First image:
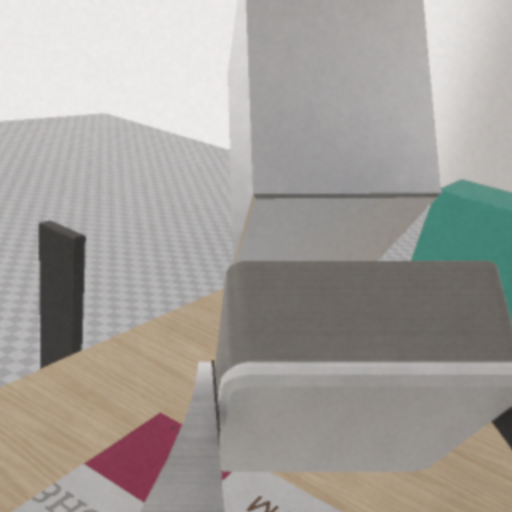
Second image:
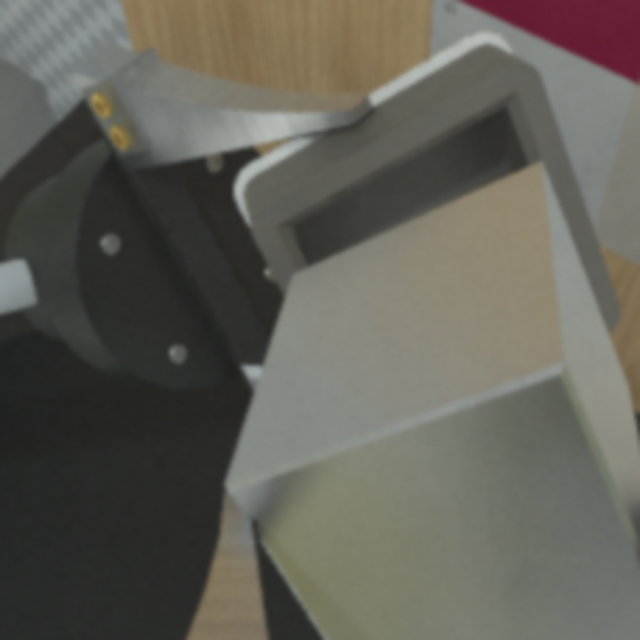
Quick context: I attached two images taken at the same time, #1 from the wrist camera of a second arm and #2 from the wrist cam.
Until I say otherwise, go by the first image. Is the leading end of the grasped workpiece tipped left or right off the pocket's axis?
left
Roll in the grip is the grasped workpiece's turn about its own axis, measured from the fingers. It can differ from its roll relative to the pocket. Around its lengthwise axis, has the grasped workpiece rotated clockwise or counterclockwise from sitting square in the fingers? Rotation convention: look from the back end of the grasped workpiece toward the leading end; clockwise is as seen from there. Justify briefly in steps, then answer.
Across its leading end, its midline runs from (244, 236) to (401, 235)
Square in the fingers, that would run from (250, 251) to (406, 217)
So it's rolled about 31° counterclockwise
So: counterclockwise
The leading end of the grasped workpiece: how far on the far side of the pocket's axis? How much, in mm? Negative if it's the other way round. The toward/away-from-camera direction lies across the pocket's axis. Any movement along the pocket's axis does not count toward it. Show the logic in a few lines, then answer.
The first image: leading end at (323, 235), pocket at (333, 329)
The second image: leading end at (461, 328), pocket at (441, 273)
Let g be the gap along the axis, d the offset away from the first image's camera, and s the offset to the right in the first image
s ≈ 0.2 mm
In the first image it looks 23.6 mm out along the axis: 0.88 g - 0.48 d = 23.6
In the second image it looks -2.3 mm across the axis (right is positive): 0.9 d - 0.43 s = -2.3
Solving: g = 25.5 mm, d = -2.5 mm
So: -2.5
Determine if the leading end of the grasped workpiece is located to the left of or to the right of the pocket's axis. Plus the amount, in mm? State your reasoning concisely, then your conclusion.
Leading end at (323, 235), pocket at (333, 329)
Gap along the axis ≈ 25.5 mm
Pushed straight in, it lands at (334, 324)
Its miss has a component of 1.1 px right
Scale that way ≈ 4.41 px/mm
Offset = 1.1 / 4.41 = 0.2 mm
So: 0.2 mm right
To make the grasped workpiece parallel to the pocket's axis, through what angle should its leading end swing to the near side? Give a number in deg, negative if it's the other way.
15
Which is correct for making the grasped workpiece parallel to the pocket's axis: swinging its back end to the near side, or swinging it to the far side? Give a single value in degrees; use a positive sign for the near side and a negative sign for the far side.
-15
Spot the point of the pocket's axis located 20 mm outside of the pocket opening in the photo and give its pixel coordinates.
(325, 259)
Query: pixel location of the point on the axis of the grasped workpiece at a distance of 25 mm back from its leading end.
(318, 143)
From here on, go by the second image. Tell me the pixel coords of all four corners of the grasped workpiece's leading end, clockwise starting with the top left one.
(299, 274), (538, 166), (622, 382), (398, 459)
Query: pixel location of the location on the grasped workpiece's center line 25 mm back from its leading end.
(457, 408)
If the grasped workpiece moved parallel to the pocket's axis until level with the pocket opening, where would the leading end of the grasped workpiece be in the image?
(428, 277)
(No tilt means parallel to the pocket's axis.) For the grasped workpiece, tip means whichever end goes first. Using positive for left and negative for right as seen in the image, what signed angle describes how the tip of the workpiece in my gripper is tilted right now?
-13°
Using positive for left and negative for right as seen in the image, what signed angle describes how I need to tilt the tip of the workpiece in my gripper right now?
13°
